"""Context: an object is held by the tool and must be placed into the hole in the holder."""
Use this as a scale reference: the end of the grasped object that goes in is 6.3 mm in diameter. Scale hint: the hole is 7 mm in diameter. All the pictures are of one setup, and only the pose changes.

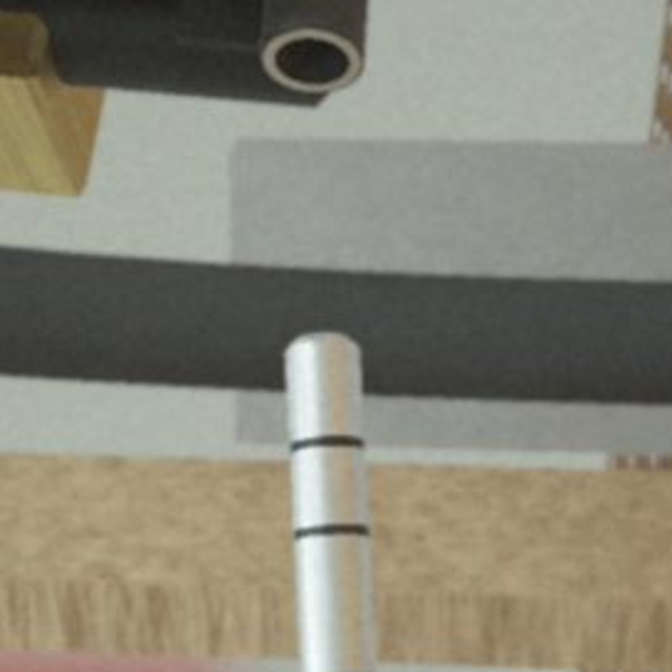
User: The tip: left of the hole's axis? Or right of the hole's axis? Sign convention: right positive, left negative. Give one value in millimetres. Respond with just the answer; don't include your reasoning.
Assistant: 2.8
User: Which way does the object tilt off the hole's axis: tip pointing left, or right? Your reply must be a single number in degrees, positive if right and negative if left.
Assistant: -7
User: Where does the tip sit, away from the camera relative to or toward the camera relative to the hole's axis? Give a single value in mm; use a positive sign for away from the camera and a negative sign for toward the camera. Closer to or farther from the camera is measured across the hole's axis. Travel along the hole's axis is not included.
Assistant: -0.2
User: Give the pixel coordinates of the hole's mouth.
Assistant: [312, 61]
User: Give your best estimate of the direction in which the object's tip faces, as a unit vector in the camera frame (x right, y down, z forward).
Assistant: [-0.05, -1.00, 0.08]
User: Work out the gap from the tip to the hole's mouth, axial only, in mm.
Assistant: 27.3 mm

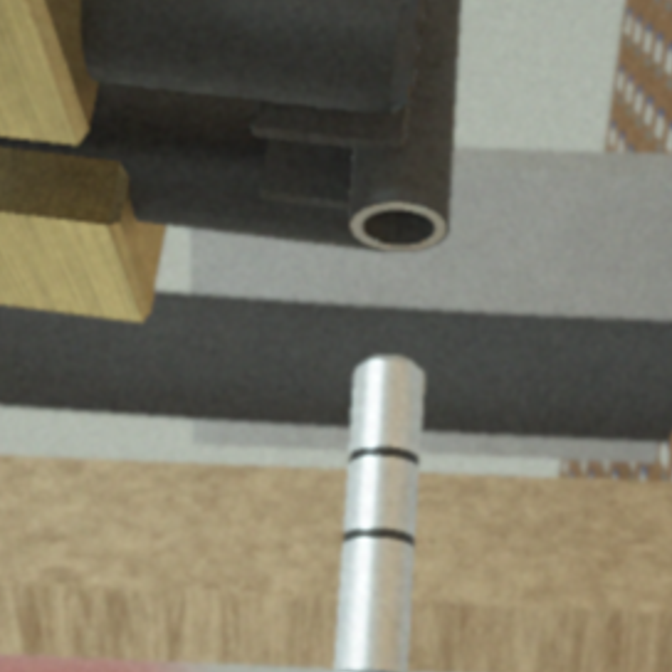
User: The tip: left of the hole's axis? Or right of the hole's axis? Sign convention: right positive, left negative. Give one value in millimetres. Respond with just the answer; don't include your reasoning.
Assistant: 0.0
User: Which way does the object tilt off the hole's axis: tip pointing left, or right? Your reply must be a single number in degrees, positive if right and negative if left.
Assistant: 0
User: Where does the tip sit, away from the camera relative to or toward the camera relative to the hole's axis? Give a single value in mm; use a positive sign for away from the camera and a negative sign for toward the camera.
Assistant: 0.0
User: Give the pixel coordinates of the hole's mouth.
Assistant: [398, 227]
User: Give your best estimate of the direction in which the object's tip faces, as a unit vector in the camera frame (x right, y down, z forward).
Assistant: [0.07, -0.97, 0.22]
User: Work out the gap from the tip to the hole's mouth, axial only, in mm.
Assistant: 13.9 mm

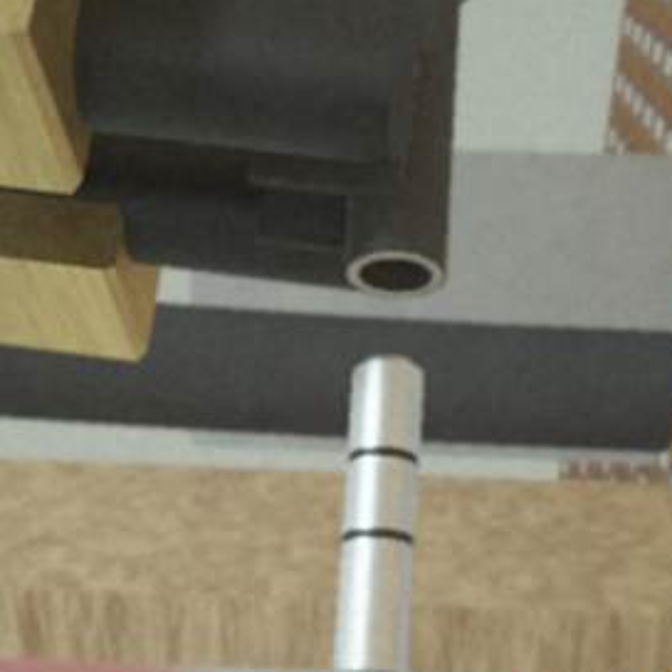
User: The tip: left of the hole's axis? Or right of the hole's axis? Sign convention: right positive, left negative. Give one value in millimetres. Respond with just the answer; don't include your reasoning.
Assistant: -0.1
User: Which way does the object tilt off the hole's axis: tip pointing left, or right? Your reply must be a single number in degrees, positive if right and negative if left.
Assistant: 0
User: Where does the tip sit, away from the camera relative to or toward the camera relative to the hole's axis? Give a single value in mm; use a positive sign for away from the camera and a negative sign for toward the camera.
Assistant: -0.1
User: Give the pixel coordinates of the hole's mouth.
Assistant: [395, 275]
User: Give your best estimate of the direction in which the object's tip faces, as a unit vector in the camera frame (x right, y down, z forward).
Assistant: [0.07, -0.97, 0.22]
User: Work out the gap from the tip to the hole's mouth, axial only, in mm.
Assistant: 9.1 mm

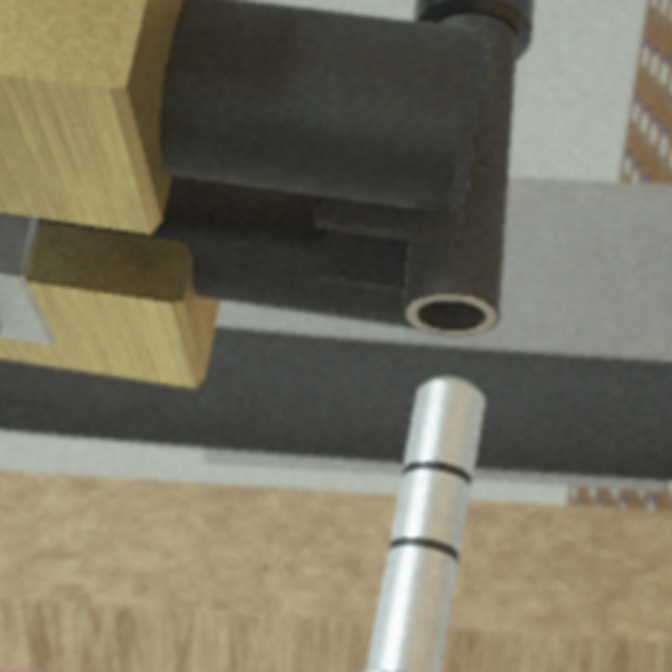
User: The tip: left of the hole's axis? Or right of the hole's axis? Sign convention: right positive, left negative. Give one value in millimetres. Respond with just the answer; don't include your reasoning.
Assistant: 0.7
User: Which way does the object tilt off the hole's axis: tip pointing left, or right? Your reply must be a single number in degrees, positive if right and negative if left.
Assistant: 5
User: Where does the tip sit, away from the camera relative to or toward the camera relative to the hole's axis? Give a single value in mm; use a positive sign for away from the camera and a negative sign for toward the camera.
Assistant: -4.2
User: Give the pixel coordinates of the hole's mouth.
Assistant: [451, 315]
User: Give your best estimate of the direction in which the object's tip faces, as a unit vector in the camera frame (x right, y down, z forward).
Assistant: [0.19, -0.94, 0.29]
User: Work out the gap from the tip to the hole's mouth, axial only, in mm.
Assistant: 9.6 mm

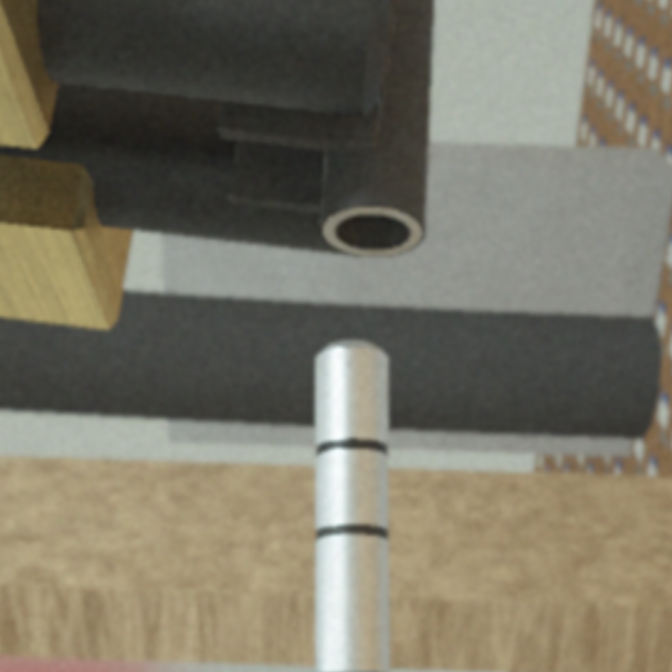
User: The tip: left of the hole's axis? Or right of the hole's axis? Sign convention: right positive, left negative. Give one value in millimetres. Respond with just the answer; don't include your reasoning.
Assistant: -1.3
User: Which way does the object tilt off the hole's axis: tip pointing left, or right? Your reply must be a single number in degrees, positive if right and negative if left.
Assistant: -3
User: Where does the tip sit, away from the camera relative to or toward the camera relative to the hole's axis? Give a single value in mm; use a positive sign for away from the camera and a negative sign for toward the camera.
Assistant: -0.2
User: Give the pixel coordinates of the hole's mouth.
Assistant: [372, 232]
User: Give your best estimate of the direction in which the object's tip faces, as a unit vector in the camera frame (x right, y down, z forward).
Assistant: [0.00, -0.99, 0.14]
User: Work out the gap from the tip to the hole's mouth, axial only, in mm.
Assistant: 11.6 mm

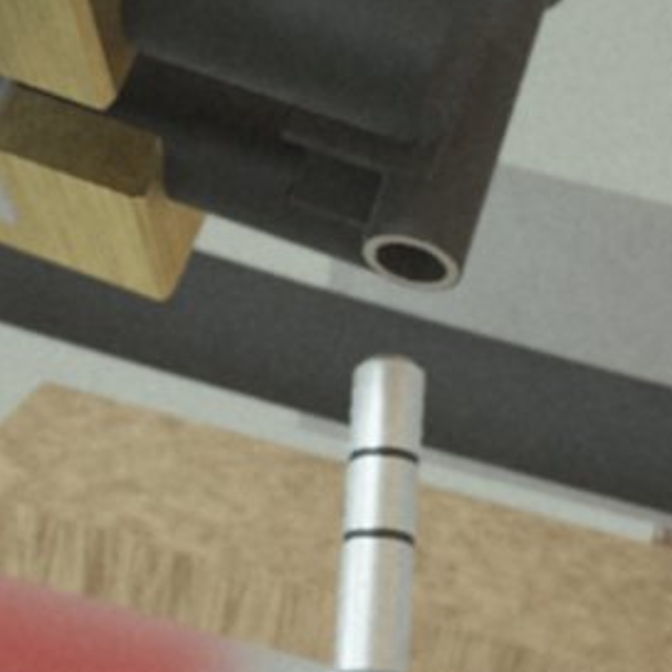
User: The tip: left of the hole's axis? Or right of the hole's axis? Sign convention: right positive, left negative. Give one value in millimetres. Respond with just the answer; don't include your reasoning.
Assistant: 1.1
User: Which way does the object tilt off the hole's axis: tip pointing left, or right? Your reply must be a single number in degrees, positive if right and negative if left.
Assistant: -13
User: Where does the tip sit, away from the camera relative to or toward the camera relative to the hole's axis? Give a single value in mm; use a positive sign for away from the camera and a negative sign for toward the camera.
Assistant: 3.3
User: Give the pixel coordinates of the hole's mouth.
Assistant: [410, 262]
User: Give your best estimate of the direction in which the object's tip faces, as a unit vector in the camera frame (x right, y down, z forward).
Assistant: [0.07, -0.97, 0.22]
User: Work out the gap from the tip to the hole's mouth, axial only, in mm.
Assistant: 8.7 mm
